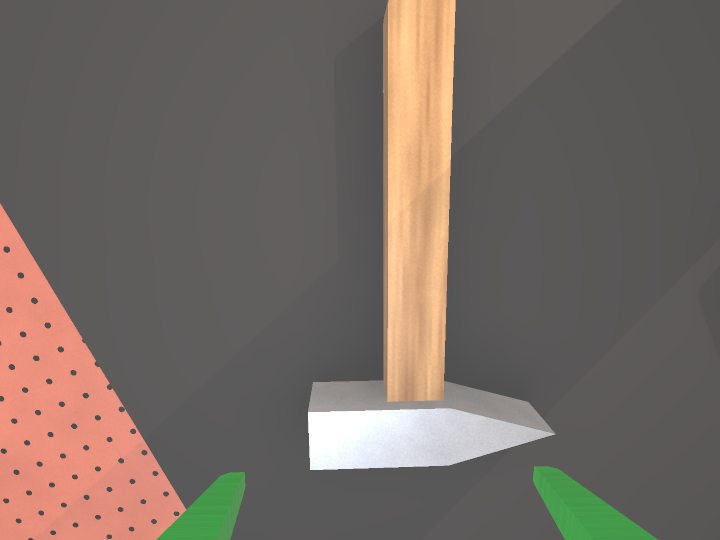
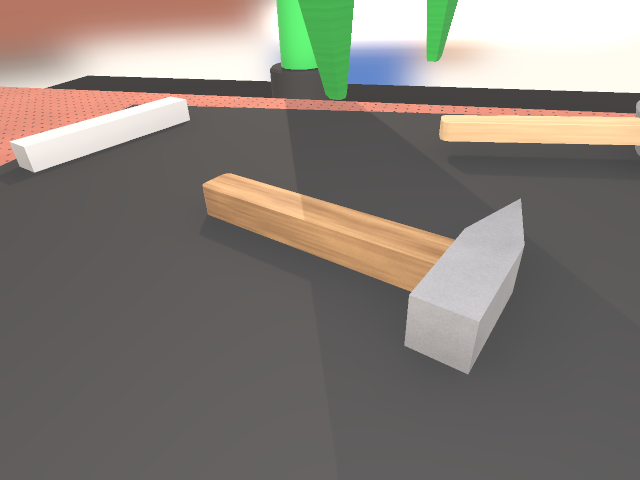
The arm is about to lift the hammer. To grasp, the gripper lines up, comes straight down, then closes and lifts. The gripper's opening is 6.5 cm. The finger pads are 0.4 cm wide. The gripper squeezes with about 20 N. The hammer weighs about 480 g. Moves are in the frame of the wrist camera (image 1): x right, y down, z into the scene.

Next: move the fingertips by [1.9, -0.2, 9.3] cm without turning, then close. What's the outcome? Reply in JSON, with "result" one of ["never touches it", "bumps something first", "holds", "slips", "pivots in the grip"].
{"result": "holds"}

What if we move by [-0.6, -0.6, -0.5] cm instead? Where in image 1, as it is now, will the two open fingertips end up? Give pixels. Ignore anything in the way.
[209, 461] and [514, 456]

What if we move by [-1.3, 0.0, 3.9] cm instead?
[238, 416] and [442, 413]

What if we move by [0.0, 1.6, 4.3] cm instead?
[281, 460] and [478, 456]

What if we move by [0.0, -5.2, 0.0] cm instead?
[245, 243] and [533, 243]
